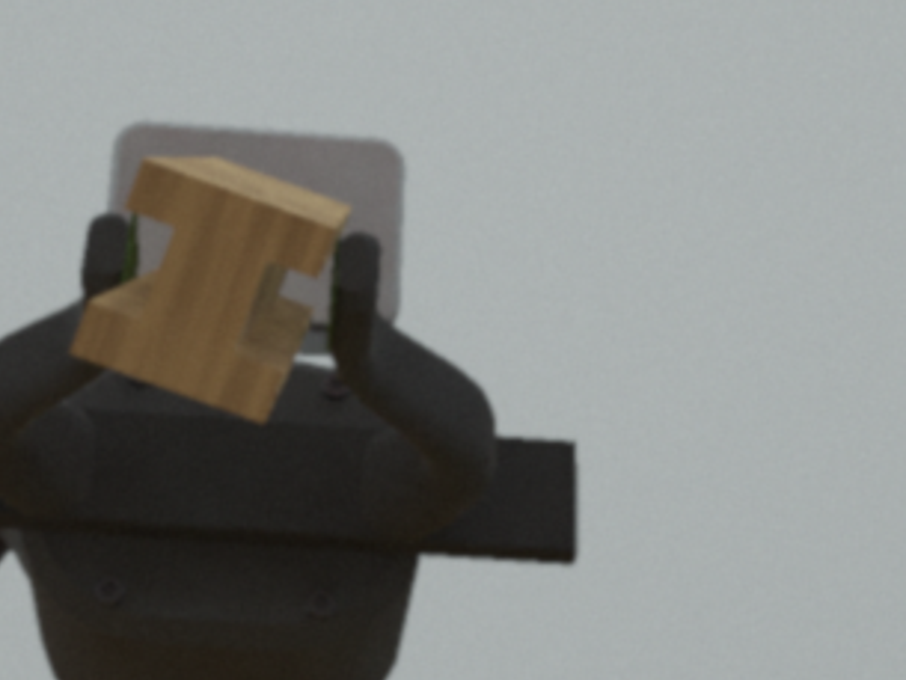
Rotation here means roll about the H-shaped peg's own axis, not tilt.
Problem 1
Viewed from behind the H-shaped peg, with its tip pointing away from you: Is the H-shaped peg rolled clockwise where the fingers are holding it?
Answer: No

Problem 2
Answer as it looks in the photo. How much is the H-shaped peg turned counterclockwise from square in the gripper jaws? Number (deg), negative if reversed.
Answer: -15.5

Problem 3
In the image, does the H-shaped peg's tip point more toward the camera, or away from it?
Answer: Toward

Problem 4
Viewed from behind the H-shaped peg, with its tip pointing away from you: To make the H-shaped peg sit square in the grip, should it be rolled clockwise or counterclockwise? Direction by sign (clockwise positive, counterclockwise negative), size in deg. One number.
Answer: 15.5
